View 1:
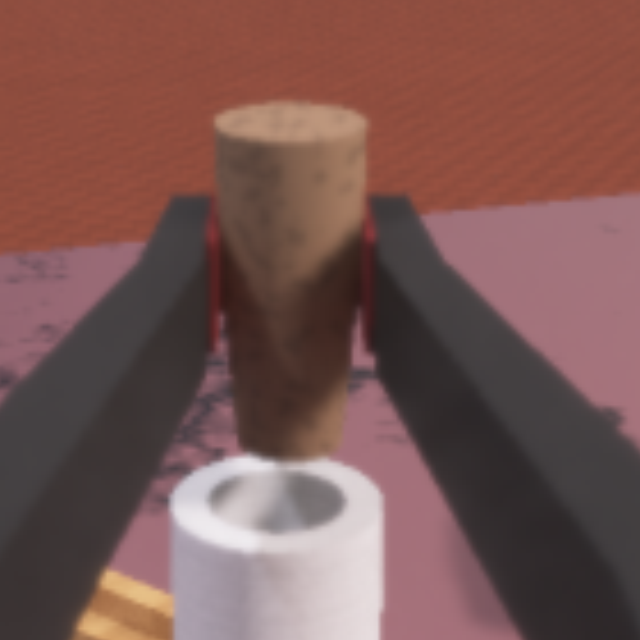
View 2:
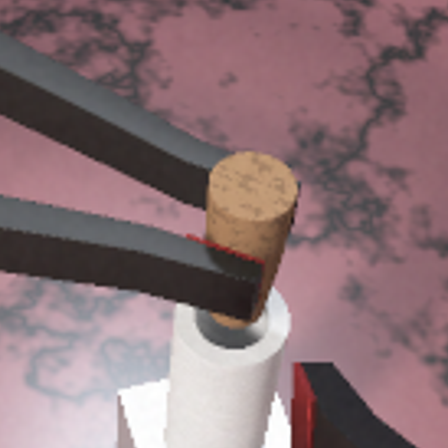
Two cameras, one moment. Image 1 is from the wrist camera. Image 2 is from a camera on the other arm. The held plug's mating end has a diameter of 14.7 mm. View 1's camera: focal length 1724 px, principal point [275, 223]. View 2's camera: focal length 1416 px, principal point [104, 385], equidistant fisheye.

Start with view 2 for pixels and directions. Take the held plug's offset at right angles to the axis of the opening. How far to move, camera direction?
1.5 mm away from the camera.
